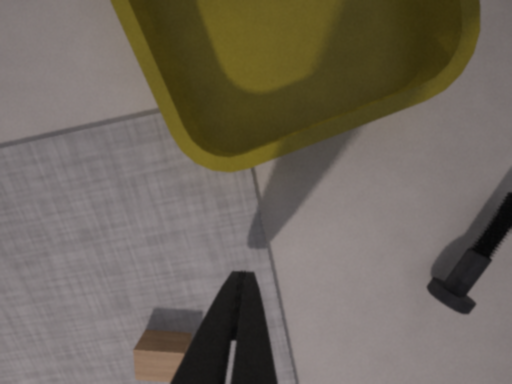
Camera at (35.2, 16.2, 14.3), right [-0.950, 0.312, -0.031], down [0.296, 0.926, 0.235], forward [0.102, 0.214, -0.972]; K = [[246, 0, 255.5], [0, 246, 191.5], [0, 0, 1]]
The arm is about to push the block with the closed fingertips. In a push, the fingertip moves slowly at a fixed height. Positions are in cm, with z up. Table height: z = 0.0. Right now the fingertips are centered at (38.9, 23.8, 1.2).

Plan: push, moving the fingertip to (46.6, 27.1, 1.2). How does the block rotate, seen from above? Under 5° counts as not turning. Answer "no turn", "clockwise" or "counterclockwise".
counterclockwise
